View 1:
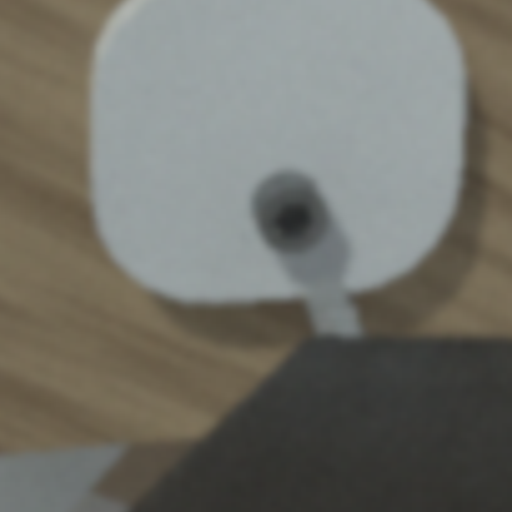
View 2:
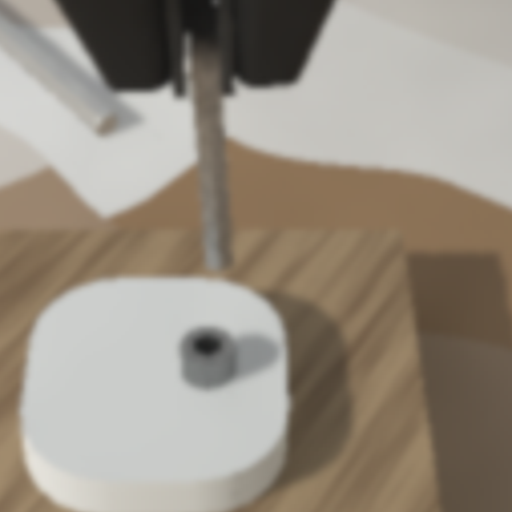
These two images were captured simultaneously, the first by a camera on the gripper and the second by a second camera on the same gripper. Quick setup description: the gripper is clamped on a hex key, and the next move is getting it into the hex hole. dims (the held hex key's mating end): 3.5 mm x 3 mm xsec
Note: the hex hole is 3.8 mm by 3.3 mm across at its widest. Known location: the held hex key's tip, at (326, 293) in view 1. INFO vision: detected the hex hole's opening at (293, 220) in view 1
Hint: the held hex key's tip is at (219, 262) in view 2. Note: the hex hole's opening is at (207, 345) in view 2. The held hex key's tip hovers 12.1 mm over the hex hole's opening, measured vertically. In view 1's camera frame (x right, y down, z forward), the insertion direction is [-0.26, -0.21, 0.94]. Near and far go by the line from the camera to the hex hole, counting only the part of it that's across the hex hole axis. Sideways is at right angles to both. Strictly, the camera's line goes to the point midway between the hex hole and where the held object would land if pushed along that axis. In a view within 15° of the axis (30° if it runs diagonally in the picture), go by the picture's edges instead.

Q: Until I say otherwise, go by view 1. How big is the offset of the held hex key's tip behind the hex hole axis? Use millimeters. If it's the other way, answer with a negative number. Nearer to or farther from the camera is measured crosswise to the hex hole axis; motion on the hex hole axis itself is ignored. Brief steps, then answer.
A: View 1: tip at (326, 293), hex hole at (293, 220)
View 2: tip at (219, 262), hex hole at (207, 345)
Let g be the gap along the axis, d the offset away from view 1's camera, and s the offset to the right in view 1
s ≈ 0.0 mm
In view 1 it looks 6.4 mm out along the axis: 0.41 g + 0.91 d = 6.4
In view 2 it looks 9.1 mm out along the axis: 0.72 g + 0.27 d + 0.64 s = 9.1
Solving: g = 12.0 mm, d = 1.6 mm
Final answer: +1.6

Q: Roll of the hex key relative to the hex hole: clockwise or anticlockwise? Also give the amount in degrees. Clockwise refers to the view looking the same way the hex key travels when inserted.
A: Can't tell exactly from this view: probably between 7 deg clockwise and 26 deg anticlockwise. A closer look or another angle would help.
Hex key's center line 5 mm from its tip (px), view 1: (335, 318)
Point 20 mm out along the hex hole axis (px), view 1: (338, 320)
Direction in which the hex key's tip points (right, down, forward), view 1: [-0.21, -0.16, 0.96]
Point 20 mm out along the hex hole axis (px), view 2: (205, 210)
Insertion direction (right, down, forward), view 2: [-0.02, 0.72, 0.69]
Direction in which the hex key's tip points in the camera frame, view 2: [0.03, 0.68, 0.73]
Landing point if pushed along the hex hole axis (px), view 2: (220, 341)
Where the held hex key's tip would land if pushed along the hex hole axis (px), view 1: (301, 236)

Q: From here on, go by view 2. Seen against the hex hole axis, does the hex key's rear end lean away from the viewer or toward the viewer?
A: Toward

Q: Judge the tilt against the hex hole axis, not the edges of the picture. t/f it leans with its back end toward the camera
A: true
